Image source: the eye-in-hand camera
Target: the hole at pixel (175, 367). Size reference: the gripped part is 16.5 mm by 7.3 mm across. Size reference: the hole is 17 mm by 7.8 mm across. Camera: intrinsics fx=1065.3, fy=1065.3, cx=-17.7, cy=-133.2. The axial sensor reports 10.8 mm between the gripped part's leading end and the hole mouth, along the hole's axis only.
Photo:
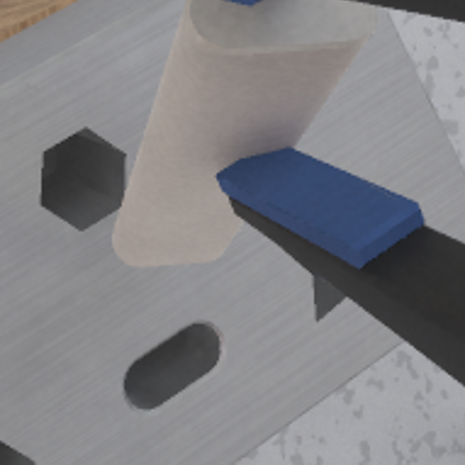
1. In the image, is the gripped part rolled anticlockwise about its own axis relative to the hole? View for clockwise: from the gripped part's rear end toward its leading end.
No
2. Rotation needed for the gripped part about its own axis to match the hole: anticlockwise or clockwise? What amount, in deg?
26.2 degrees anticlockwise
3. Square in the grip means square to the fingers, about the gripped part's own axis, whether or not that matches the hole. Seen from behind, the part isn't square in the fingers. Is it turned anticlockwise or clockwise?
clockwise
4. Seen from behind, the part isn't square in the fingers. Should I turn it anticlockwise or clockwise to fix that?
anticlockwise
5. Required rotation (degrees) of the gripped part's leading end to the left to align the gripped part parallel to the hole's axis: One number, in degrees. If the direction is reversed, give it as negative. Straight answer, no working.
13.9
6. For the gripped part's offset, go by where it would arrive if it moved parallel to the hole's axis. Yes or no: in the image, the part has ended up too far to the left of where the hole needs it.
Yes
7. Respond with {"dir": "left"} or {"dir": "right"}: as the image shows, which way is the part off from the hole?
{"dir": "left"}
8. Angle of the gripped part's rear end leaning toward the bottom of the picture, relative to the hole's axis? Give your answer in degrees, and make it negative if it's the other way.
-27.3
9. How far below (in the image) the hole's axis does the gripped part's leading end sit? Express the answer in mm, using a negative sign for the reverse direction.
-21.6
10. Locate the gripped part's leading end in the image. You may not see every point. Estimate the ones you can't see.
(169, 239)
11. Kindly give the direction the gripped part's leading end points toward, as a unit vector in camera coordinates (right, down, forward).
[0.02, 0.55, 0.83]
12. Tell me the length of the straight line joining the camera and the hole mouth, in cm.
18.1 cm
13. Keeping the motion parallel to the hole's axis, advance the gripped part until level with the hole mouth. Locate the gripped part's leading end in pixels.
(139, 222)
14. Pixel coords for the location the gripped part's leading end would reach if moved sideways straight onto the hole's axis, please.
(207, 393)
